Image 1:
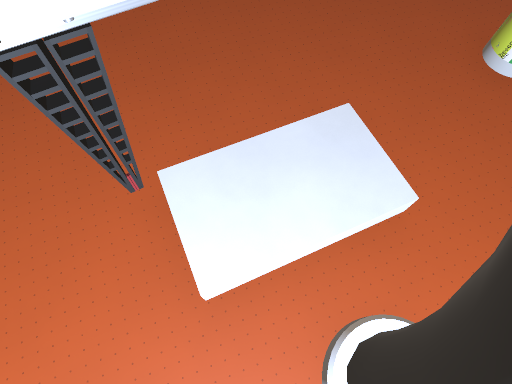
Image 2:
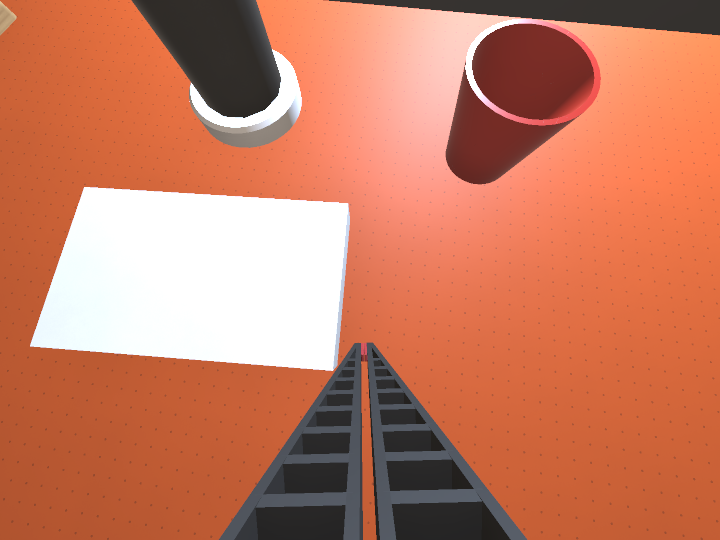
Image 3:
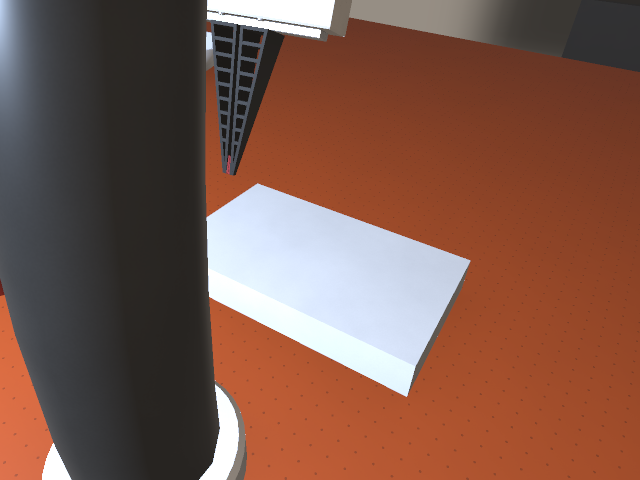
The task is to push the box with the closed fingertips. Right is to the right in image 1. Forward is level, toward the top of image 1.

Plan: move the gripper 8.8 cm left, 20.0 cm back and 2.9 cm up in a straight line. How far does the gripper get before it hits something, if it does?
All the way
